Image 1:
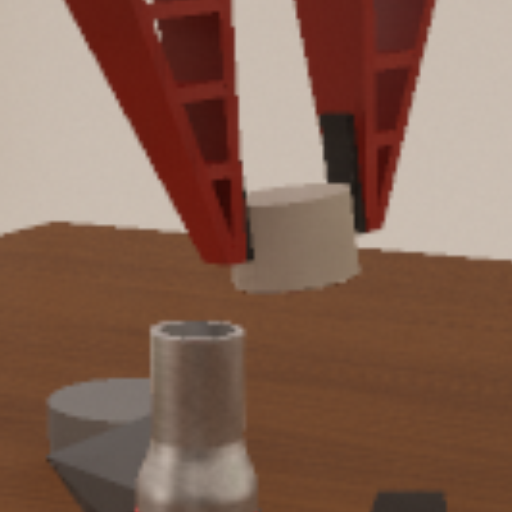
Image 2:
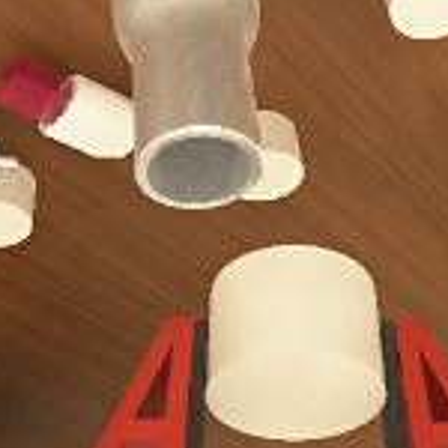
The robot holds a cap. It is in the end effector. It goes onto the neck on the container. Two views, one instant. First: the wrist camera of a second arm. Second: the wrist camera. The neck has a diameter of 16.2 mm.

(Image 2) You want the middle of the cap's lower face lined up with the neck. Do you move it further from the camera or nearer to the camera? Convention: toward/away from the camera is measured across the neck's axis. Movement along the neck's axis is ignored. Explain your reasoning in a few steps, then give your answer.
Image 2: leading end at (293, 294), neck at (200, 171)
Image 1: leading end at (296, 279), neck at (197, 329)
Let g be the gap along the axis, d the offset away from image 2's camera, and s the offset to the right in image 2
s ≈ 9.8 mm
In image 2 it looks 16.8 mm out along the axis: 0.78 g + 0.62 d - 0.04 s = 16.8
In image 1 it looks 8.6 mm out along the axis: 0.98 g - 0.18 d + 0.13 s = 8.6
Solving: g = 10.2 mm, d = 14.9 mm
So: nearer
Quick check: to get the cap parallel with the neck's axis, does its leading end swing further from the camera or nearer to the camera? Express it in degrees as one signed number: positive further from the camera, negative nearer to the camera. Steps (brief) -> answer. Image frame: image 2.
If it were straight, the cap would be seen about 60° from end-on
It's seen about 55° from end-on
Its tail end leans 60 - 55 = 5° nearer to the camera, so its leading end points further from the camera
So: -5
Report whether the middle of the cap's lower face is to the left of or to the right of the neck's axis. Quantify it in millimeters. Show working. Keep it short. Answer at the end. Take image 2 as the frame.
Leading end at (293, 294), neck at (200, 171)
Gap along the axis ≈ 10.2 mm
Pushed straight on, it lands at (282, 228)
Its miss has a component of 74.8 px to the right
Scale that way ≈ 7.64 px/mm
Offset = 74.8 / 7.64 = 9.8 mm
So: 9.8 mm right
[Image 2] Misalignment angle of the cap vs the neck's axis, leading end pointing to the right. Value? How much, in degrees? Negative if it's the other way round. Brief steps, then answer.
Leading end at (293, 294)
10 mm back along its center line: (294, 364)
If it were straight, that would be at (304, 367)
The difference has a component of 9.8 px to the left
At about 8.27 px/mm, that's 9.8 / 8.27 = 1.2 mm
Its tail end leans asin(1.2 / 10) = 7° that way, so its leading end points to the right
So: 7
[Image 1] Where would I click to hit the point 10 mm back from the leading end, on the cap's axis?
(289, 220)
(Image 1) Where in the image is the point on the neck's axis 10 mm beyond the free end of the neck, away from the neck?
(197, 272)
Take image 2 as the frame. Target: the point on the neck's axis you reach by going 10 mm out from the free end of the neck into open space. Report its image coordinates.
(205, 239)
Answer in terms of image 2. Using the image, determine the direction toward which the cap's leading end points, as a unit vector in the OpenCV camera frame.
[0.00, -0.67, 0.75]
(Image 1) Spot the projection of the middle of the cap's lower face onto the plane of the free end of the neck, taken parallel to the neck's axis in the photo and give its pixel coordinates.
(295, 338)
